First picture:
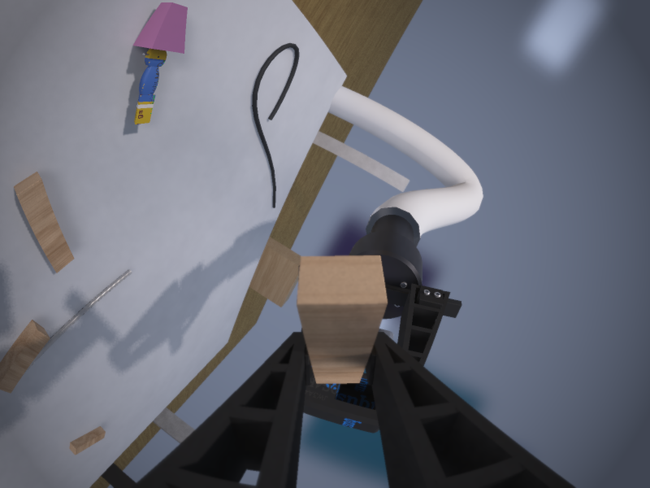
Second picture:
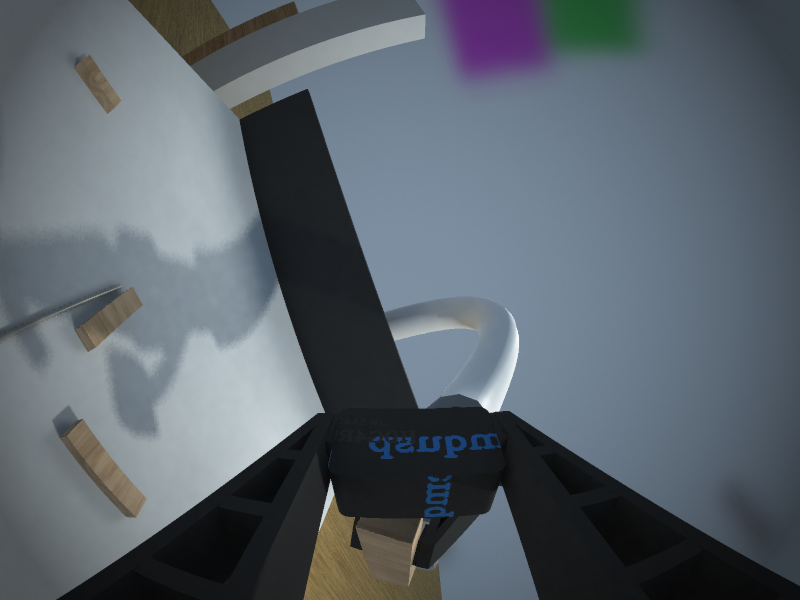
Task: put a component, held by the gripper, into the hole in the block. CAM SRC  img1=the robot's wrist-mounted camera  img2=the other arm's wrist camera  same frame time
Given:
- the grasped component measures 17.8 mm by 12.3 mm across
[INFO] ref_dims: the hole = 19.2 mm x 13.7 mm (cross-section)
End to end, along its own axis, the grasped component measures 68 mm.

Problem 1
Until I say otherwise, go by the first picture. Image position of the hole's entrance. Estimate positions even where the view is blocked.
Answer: (358, 391)
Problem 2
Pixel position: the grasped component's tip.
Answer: (337, 369)
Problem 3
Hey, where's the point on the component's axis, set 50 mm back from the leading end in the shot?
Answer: (340, 317)
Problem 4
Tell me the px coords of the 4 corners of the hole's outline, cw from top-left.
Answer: (343, 372), (382, 383), (375, 410), (333, 398)
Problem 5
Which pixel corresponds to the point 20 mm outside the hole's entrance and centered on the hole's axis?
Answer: (364, 376)
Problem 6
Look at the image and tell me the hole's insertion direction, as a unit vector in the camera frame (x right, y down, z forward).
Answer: [-0.01, 0.76, 0.65]
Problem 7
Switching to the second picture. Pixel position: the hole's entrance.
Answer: (429, 491)
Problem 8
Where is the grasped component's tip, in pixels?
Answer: (390, 519)
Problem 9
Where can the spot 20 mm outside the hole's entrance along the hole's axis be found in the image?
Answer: (426, 523)
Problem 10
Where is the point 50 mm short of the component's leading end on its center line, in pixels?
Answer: (393, 562)
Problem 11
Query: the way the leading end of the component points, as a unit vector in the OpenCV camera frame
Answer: [0.00, -0.88, -0.47]
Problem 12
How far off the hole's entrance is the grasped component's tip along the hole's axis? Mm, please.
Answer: 12 mm
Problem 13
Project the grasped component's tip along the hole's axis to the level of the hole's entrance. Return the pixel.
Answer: (389, 499)
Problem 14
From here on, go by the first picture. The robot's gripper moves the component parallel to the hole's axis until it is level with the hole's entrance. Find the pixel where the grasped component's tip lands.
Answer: (336, 379)
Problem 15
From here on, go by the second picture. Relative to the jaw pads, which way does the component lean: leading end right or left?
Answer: right
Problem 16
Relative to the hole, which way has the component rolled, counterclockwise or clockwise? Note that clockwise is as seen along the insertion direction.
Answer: counterclockwise
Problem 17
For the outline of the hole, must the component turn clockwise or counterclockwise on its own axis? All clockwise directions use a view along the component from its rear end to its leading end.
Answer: clockwise
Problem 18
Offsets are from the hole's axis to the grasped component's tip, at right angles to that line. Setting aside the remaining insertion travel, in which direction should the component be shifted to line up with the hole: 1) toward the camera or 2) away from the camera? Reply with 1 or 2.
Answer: 2
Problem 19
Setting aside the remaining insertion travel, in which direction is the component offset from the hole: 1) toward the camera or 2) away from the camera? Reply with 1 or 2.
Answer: 1
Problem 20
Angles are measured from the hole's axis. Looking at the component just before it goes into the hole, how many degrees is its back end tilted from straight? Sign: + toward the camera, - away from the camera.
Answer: -7°
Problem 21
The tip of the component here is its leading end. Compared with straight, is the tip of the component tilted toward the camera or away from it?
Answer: The tip is tilted 7° toward the camera.
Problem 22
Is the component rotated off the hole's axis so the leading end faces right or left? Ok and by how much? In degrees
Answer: 0°
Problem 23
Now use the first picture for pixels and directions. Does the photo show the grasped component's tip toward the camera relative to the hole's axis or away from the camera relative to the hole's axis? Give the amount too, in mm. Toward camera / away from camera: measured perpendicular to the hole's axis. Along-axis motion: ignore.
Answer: away, 4 mm
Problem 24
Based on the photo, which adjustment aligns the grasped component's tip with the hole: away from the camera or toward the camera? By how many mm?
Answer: toward, 4 mm
